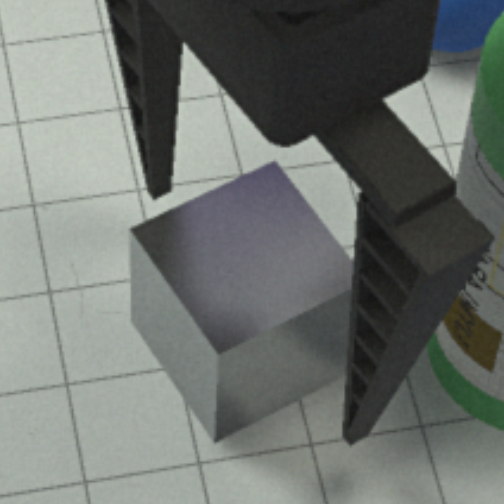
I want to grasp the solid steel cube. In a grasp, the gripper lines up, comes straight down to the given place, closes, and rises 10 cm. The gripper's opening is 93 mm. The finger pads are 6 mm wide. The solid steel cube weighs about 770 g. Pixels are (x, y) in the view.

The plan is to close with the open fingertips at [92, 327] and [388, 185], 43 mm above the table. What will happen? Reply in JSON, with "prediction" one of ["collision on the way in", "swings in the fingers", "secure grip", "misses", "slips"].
{"prediction": "secure grip"}
